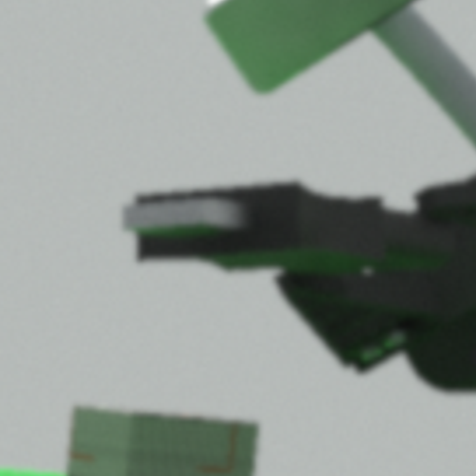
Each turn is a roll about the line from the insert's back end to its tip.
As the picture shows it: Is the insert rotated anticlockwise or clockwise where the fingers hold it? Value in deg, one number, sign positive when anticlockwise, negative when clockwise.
-24.4
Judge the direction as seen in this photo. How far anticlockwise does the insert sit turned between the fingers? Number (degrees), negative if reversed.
-24.4
